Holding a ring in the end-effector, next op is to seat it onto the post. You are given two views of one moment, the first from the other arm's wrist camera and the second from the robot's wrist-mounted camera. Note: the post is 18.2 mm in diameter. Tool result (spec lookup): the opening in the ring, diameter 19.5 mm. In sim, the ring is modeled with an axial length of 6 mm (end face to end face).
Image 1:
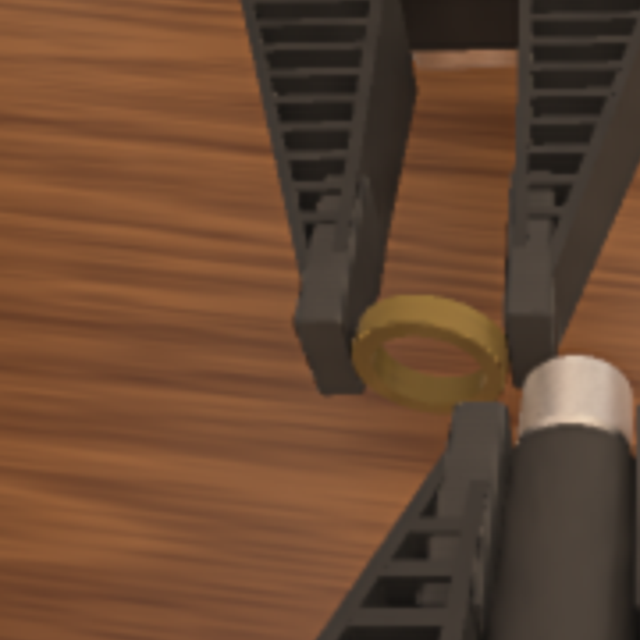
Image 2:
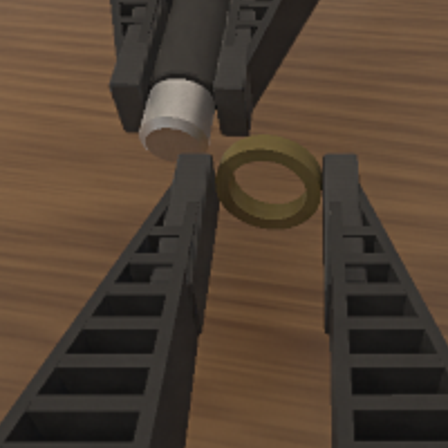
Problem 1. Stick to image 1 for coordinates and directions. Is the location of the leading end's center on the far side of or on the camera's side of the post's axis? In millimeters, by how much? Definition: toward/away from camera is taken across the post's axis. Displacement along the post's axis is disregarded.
7.4 mm to the far side
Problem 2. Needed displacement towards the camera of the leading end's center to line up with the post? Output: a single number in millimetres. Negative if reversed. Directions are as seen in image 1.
7.4
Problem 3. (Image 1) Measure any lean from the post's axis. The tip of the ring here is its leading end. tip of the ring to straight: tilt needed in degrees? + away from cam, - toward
-13°
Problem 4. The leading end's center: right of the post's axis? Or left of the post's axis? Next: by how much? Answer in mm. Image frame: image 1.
25.3 mm left
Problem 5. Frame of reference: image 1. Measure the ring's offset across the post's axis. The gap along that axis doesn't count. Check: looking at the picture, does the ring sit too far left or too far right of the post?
Too far left
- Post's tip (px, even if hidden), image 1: [578, 389]
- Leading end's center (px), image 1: [428, 371]
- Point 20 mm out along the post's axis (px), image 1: [582, 315]
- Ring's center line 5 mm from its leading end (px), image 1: [434, 349]
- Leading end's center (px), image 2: [271, 175]
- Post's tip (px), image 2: [172, 145]
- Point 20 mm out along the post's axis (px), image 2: [157, 209]
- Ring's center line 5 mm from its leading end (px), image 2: [268, 188]
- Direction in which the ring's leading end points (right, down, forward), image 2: [0.12, -0.63, 0.77]
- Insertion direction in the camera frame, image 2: [0.04, -0.78, 0.62]
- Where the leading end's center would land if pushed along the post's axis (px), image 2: [273, 154]
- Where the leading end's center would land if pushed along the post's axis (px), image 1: [422, 399]
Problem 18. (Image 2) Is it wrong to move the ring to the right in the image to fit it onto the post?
Yes
